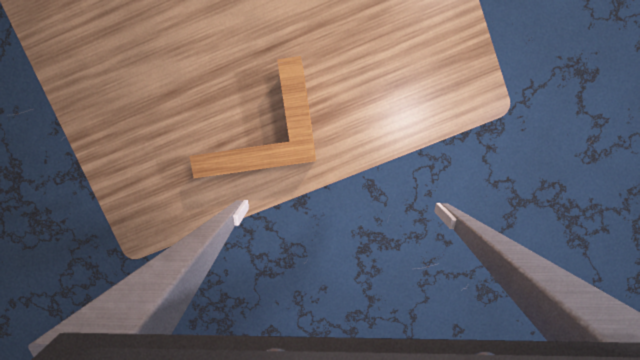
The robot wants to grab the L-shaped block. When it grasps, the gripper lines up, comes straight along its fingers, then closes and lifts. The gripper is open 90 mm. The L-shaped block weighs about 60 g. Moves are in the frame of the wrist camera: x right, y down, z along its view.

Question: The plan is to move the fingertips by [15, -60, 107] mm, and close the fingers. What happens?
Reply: A finger hits the L-shaped block on the way in.

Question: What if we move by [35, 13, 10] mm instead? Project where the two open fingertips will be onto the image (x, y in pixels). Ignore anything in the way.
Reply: [320, 227] and [493, 229]
